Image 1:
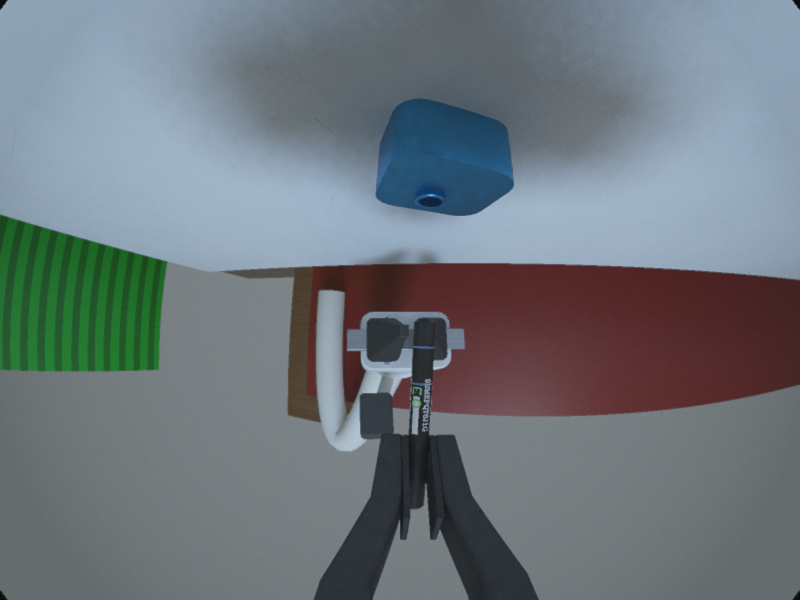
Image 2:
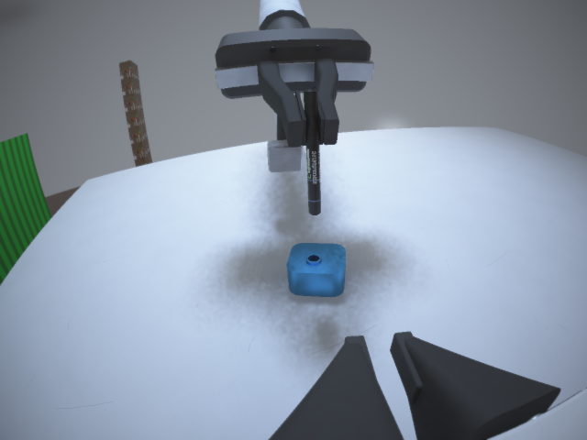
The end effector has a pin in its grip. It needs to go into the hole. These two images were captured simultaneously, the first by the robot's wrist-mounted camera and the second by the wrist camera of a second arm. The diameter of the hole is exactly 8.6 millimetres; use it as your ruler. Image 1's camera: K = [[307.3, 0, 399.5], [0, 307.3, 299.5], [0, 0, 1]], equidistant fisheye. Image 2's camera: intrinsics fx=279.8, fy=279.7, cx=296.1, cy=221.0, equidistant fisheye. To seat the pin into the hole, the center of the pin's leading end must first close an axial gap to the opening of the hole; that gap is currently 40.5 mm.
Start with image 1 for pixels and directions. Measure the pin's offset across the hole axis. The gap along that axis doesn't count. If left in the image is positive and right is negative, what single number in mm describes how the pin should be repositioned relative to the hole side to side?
-0.9 mm
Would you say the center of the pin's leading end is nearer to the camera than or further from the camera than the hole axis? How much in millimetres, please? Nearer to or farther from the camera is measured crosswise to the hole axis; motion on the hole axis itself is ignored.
further, 9.9 mm
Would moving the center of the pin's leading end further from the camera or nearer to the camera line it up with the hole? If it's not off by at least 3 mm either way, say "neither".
nearer
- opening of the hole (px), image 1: (430, 202)
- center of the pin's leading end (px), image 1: (424, 319)
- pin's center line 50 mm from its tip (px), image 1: (417, 452)
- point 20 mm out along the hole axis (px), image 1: (429, 256)
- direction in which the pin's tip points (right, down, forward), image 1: [0.05, -0.99, 0.11]
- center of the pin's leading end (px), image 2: (314, 213)
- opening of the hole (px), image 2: (313, 258)
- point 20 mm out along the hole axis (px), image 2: (313, 234)
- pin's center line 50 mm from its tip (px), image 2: (312, 132)
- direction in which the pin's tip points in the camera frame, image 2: [0.05, 0.89, 0.46]
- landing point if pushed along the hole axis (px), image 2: (316, 266)
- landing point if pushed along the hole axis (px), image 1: (428, 212)
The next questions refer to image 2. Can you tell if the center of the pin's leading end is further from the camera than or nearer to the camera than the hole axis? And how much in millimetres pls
nearer, 9.8 mm
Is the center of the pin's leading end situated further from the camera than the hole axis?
no
